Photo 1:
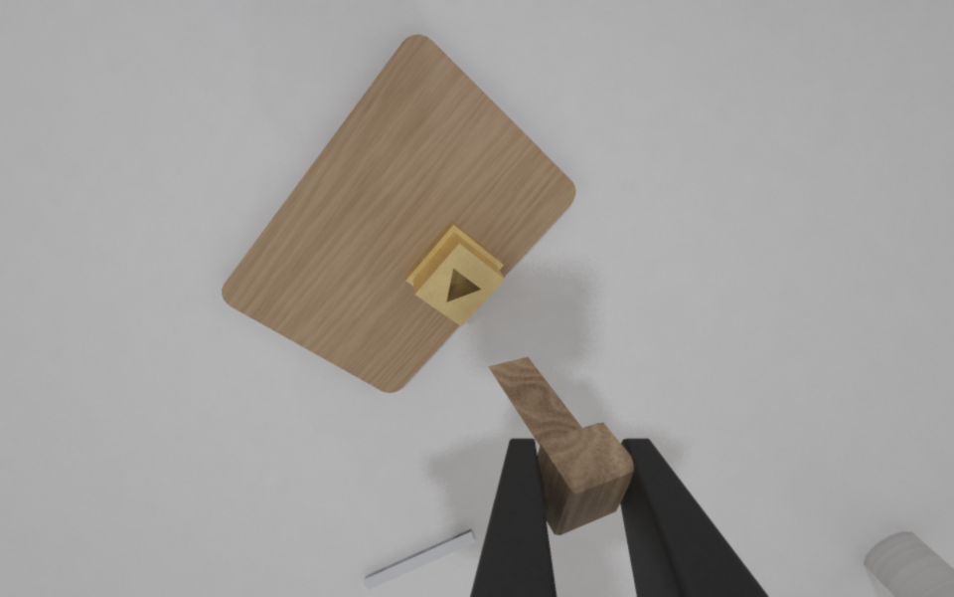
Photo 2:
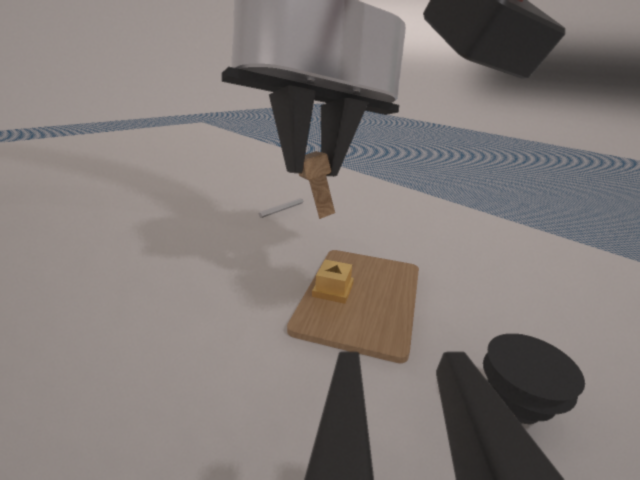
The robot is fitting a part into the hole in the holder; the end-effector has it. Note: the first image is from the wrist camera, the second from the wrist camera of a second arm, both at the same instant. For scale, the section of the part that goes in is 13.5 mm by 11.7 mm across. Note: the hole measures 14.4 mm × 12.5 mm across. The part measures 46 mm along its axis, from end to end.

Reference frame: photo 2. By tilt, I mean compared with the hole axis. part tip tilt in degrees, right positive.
17

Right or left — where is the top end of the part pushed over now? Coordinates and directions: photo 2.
It is pushed over to the left.

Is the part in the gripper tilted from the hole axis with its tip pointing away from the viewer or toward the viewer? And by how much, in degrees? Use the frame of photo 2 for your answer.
Toward, 2°

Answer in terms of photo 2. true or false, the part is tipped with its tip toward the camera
true

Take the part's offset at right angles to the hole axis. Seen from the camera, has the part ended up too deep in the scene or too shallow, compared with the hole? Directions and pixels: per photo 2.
Too deep

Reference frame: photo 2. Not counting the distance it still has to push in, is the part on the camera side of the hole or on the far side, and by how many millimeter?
On the far side, 3.5 mm.

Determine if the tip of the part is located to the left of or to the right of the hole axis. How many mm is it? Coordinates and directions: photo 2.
Left, 9.9 mm

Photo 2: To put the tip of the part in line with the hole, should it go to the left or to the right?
Right

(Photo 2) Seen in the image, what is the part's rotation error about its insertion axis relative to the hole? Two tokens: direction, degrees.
anticlockwise 39

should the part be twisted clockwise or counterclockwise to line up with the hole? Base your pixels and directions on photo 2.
clockwise
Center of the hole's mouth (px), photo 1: (460, 286)
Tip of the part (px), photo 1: (506, 371)
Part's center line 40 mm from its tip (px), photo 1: (582, 481)
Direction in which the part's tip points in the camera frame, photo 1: [-0.41, -0.54, 0.73]
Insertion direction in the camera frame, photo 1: [-0.18, -0.43, 0.88]
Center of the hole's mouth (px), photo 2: (334, 269)
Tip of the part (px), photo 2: (325, 214)
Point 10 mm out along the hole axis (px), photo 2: (335, 259)
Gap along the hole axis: 45.9 mm
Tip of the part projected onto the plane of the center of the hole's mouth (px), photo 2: (322, 266)
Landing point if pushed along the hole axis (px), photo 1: (478, 303)
